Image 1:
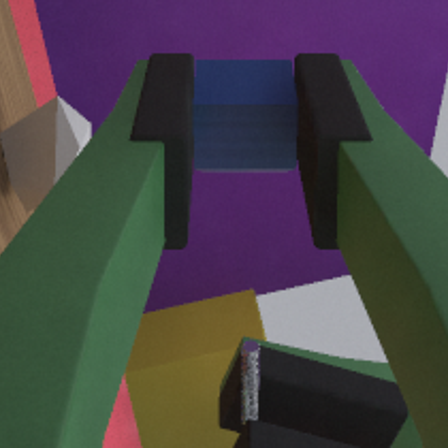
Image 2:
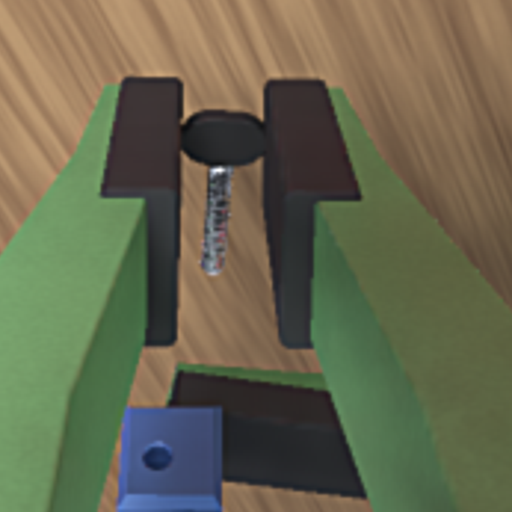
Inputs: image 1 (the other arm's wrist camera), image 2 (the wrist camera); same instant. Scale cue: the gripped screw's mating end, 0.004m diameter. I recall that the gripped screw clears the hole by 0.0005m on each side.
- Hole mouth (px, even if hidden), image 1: (249, 143)
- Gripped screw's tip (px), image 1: (250, 346)
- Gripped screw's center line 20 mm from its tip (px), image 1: (249, 414)
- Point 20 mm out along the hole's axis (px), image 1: (248, 218)
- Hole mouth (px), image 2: (157, 456)
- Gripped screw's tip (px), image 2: (212, 265)
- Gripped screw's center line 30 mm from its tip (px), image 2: (225, 119)
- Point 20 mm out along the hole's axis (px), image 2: (157, 381)
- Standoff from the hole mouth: 0.0488 m
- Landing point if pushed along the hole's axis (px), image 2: (206, 460)
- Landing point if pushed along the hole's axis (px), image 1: (253, 167)

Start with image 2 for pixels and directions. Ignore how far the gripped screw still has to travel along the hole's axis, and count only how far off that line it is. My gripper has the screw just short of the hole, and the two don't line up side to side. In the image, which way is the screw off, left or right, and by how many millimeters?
Right, 8.9 mm

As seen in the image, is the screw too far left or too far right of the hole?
Too far right

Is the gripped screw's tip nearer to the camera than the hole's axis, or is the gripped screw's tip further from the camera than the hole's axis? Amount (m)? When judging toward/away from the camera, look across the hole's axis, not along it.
Nearer, 0.0007 m

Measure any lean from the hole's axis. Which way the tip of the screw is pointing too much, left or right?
It points too much to the left.

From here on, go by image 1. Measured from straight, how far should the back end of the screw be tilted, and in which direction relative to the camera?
3°, away from the camera

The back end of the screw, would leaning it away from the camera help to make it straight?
Yes
